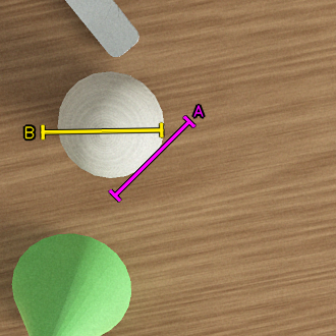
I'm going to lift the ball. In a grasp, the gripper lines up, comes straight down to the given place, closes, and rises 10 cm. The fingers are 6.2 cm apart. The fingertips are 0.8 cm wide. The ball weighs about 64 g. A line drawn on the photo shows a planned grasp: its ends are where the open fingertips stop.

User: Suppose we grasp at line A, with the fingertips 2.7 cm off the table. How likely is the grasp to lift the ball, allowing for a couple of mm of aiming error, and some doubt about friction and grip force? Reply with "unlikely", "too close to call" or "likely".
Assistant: unlikely
